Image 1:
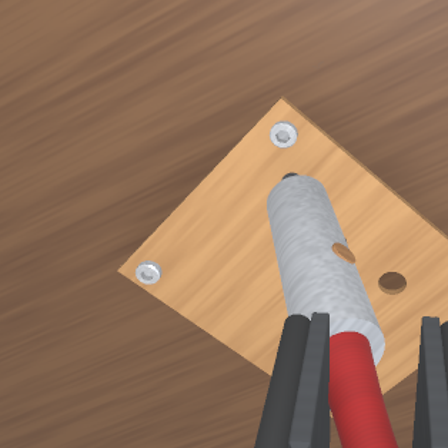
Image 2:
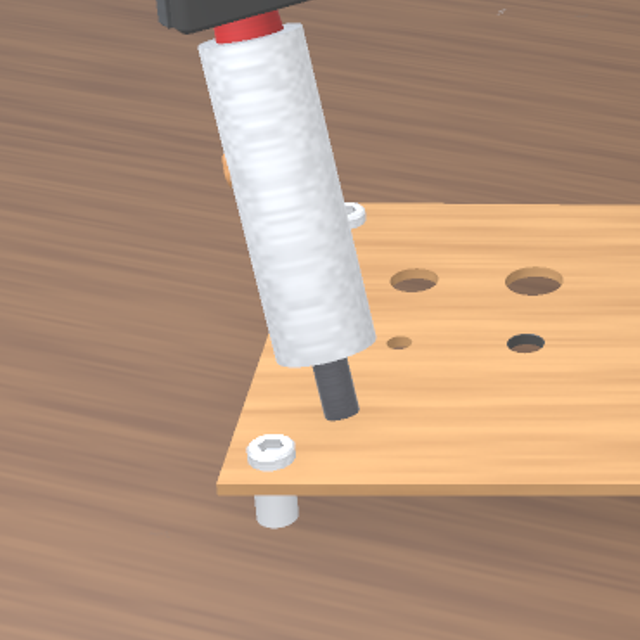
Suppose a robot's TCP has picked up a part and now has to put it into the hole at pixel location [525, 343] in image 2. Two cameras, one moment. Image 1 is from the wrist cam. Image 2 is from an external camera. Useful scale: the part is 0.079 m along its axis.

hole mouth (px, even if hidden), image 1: (292,284)
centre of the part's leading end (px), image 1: (291,180)
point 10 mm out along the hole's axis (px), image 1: (285,314)
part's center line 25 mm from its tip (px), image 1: (312,251)
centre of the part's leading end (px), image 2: (342,414)
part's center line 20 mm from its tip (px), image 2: (305,261)
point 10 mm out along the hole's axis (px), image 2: (523,277)
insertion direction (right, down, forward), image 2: [-0.03, 0.89, 0.46]
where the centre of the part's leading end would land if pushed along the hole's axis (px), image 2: (342,419)
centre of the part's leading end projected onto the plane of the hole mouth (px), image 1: (291,179)
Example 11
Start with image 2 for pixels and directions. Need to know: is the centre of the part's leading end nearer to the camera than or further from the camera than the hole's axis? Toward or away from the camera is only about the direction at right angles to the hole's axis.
nearer
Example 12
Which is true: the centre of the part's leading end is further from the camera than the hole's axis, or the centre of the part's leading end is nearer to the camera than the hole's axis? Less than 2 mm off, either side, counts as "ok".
nearer
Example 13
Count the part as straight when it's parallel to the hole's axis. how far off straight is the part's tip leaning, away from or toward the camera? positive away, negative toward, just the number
-15°
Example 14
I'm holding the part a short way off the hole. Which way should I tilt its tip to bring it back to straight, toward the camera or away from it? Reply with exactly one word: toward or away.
away
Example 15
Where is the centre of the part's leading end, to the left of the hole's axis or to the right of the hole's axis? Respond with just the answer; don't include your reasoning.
left
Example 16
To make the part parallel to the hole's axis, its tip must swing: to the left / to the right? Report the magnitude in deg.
left, 9 degrees
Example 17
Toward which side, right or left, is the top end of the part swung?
left
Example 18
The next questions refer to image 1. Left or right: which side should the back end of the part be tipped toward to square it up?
Left
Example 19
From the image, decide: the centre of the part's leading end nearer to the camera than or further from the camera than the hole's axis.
nearer
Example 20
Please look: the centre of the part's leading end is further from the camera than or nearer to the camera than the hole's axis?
nearer
